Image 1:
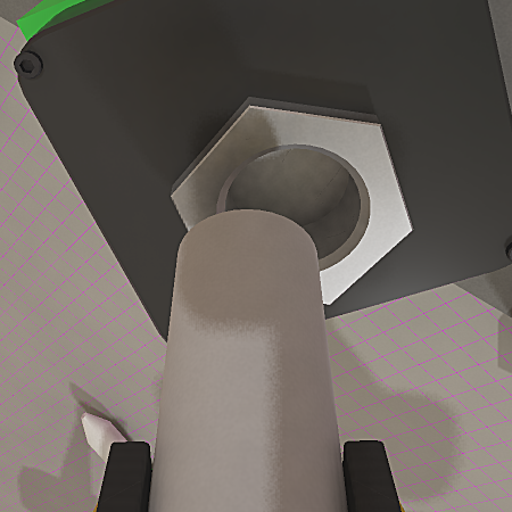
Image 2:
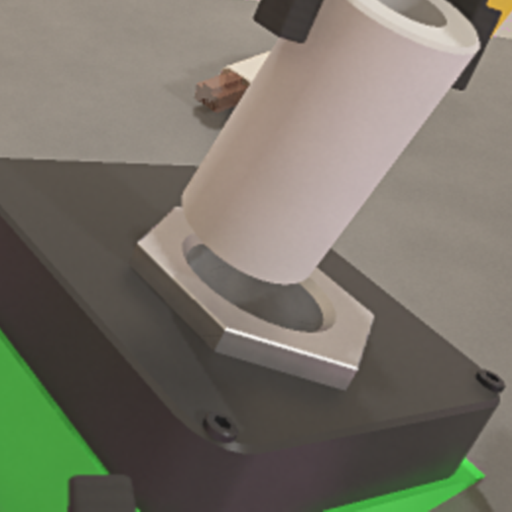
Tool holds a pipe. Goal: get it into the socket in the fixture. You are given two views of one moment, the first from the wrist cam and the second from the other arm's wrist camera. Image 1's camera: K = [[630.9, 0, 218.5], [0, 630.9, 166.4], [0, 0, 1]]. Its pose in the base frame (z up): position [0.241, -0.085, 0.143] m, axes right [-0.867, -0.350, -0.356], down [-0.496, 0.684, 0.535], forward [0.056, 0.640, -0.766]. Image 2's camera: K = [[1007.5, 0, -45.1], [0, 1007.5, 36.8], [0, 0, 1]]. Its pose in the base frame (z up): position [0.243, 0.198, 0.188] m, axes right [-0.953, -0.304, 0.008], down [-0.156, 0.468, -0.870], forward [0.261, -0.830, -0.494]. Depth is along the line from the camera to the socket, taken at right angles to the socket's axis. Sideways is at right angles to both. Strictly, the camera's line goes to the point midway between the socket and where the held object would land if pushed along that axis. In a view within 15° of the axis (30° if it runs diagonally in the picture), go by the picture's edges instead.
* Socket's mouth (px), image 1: [293, 213]
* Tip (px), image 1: [247, 260]
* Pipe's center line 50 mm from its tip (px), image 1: [247, 491]
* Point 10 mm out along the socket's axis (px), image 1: [296, 237]
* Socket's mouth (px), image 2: [258, 278]
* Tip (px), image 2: [247, 228]
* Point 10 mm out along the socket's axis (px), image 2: [276, 242]
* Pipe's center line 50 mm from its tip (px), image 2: [372, 45]
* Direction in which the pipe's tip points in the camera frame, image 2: [-0.33, 0.80, 0.50]
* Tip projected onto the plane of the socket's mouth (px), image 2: [222, 279]
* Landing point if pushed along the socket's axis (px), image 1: [246, 228]

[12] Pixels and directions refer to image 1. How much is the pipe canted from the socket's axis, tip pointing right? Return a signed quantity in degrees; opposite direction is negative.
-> 2

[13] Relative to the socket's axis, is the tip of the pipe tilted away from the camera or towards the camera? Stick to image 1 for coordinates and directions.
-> Towards

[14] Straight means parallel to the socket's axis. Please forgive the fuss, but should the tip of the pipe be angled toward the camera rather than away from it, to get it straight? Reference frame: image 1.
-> No

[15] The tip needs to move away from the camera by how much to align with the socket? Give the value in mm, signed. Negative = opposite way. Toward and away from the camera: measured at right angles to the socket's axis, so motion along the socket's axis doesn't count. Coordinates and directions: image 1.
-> -2.9

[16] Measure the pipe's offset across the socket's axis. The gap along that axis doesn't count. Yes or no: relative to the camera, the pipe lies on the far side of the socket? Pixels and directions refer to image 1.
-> Yes

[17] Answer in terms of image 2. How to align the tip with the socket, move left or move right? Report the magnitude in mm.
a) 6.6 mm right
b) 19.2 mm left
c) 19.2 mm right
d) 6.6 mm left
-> a

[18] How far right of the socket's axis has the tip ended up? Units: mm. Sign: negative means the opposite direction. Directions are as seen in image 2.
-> -6.6

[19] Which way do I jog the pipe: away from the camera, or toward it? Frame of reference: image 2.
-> away

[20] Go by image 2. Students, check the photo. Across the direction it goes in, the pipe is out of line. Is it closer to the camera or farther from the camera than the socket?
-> Closer
